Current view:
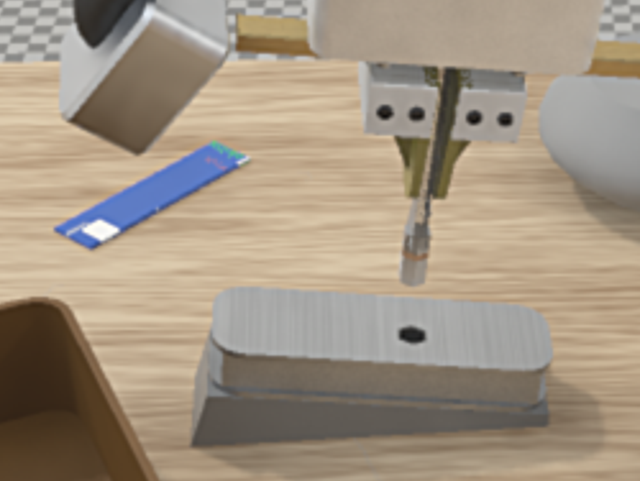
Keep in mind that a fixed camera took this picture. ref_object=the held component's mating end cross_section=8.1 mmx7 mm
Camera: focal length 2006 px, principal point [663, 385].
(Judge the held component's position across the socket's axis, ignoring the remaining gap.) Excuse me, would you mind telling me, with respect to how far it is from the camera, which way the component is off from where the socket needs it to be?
Too near the camera
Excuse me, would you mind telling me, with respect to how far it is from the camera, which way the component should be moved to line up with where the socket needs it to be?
Farther from the camera
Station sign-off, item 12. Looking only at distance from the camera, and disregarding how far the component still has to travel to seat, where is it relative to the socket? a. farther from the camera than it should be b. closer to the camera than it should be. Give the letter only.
b
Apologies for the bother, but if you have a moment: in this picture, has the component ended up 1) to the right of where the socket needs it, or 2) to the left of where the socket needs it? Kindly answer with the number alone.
2
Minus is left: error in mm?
-2.3 mm
